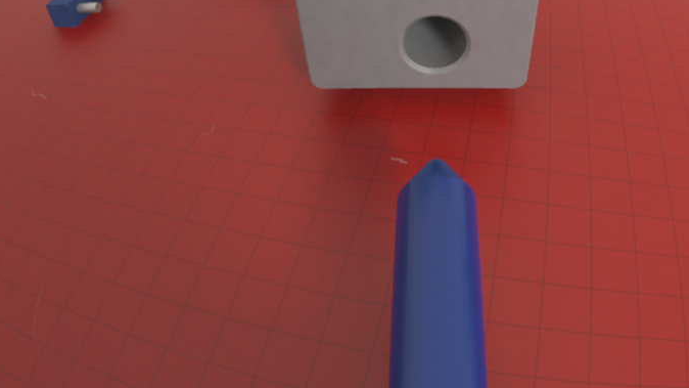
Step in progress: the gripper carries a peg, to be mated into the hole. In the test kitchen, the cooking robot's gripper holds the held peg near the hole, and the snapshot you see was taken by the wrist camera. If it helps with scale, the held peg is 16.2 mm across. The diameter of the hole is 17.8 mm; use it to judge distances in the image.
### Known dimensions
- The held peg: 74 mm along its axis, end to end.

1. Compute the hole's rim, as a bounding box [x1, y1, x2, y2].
[402, 18, 466, 70]

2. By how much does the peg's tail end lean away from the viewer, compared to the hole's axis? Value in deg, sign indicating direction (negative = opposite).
0

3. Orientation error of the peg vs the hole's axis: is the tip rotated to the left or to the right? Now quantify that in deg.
0°

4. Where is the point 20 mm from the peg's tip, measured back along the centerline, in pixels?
x=436, y=244

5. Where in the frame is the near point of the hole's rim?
x=434, y=18

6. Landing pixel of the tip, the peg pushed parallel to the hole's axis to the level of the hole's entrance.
x=434, y=47

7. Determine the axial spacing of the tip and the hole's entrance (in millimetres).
43.6 mm

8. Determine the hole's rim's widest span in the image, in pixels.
64 px

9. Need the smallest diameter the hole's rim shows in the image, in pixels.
52 px

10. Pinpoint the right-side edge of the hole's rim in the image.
x=466, y=45

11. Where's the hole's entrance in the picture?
x=434, y=45

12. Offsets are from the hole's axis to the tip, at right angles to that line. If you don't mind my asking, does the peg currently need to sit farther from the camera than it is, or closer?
closer

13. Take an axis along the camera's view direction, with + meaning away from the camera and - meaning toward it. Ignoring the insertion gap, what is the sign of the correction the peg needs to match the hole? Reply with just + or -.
-

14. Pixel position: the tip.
x=436, y=165

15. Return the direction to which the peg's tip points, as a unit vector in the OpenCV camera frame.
[0.00, -0.73, 0.68]
